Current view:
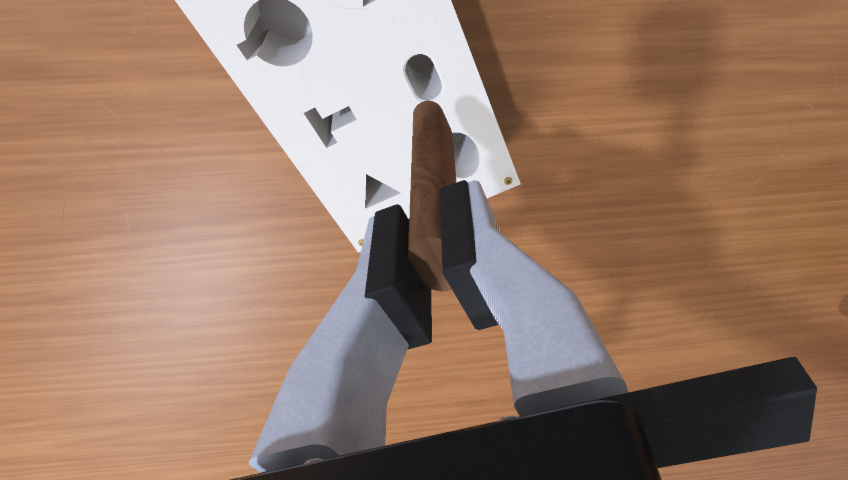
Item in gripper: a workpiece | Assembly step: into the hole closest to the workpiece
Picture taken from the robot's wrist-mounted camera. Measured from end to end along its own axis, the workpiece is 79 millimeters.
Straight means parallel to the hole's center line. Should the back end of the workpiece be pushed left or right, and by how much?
Right, 6°

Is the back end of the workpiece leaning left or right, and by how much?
Left, 6°

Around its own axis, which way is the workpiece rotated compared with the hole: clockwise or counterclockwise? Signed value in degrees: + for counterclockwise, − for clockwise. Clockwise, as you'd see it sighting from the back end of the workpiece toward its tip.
0

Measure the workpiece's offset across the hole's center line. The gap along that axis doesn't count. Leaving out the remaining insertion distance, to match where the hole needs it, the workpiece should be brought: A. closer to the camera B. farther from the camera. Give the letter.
A

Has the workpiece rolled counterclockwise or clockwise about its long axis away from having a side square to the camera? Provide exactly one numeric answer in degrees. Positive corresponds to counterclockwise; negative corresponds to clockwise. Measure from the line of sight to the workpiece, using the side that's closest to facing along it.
22

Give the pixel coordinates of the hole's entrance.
[424, 78]

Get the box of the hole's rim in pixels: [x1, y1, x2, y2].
[405, 54, 442, 101]

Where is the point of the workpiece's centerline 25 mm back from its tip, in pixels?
[433, 159]

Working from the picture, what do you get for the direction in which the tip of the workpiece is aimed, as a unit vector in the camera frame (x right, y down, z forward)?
[0.00, -0.65, 0.76]

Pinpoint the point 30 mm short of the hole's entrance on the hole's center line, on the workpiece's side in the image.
[431, 106]

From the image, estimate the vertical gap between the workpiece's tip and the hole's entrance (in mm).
40.6

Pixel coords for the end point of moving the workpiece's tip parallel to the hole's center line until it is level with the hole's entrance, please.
[422, 84]

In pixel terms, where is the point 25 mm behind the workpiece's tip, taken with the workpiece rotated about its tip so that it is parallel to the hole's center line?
[441, 156]
